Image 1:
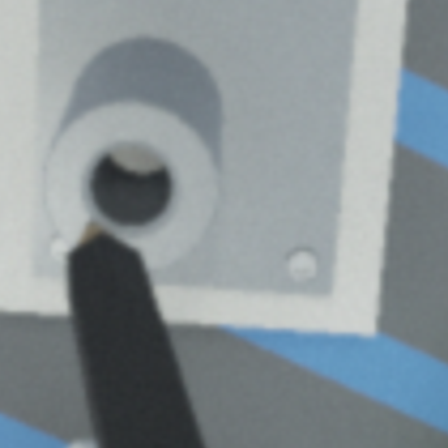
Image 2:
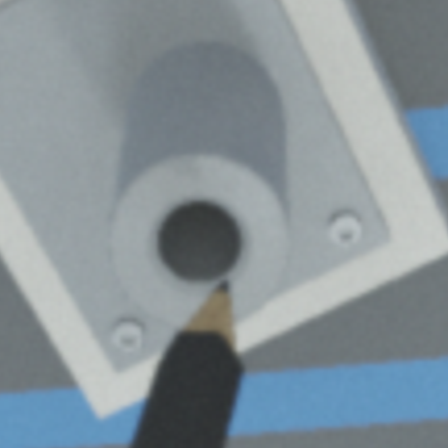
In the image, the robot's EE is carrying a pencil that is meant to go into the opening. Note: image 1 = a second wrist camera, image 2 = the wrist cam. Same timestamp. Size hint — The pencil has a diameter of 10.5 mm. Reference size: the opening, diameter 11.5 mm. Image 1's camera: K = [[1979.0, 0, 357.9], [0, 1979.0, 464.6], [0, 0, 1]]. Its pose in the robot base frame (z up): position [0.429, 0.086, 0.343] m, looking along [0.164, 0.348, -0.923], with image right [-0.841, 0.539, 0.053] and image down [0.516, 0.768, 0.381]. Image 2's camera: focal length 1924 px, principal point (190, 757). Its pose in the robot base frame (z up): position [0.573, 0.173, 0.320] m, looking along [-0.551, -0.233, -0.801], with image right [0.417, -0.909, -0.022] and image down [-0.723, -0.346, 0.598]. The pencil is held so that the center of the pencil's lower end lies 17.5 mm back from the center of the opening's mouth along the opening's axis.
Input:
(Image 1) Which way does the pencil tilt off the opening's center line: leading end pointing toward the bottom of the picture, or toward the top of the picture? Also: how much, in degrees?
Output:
1° up
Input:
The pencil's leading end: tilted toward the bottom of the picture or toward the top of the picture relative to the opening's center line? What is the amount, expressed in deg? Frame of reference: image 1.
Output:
1° up
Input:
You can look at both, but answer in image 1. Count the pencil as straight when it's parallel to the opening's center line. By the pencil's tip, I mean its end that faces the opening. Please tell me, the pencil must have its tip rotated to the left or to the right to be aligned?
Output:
To the right.
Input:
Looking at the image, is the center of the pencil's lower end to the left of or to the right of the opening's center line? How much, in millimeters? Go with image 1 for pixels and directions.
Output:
4.3 mm left
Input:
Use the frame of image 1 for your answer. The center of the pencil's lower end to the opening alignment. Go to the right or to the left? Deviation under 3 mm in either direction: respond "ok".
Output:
Right
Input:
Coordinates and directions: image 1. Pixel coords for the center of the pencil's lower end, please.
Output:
(90, 224)
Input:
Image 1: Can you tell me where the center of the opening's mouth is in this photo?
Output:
(130, 189)
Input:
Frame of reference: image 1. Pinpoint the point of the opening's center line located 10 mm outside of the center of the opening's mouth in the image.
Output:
(126, 208)
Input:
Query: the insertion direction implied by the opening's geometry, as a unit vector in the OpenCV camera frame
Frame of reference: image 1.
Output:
[-0.05, -0.38, 0.92]
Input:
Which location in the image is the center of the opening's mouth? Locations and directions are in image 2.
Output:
(199, 246)
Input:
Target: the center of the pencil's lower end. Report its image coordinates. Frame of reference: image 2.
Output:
(225, 283)
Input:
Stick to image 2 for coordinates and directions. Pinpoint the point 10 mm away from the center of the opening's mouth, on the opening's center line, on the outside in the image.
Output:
(197, 276)
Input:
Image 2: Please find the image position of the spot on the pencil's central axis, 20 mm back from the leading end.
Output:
(202, 361)
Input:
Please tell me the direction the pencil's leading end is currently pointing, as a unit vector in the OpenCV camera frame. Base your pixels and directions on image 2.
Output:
[0.15, -0.64, 0.75]
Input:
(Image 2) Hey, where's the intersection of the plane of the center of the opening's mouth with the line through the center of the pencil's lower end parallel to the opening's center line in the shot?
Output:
(226, 229)
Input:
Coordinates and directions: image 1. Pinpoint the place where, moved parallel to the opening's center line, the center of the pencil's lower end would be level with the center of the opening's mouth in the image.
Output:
(99, 190)
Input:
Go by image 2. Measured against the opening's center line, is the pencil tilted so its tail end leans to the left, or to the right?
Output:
Left
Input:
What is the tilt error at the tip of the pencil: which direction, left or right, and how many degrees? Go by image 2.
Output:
Right, 7°
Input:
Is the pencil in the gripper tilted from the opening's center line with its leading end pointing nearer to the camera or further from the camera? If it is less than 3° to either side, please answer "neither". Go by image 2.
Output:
Nearer
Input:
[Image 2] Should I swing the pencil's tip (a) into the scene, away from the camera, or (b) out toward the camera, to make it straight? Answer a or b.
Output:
a
